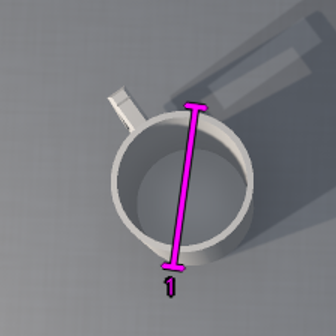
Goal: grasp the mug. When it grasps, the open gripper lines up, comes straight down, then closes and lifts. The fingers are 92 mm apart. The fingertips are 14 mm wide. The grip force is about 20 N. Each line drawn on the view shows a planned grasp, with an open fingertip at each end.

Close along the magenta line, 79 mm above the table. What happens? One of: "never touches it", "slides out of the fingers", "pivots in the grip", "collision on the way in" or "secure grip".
secure grip
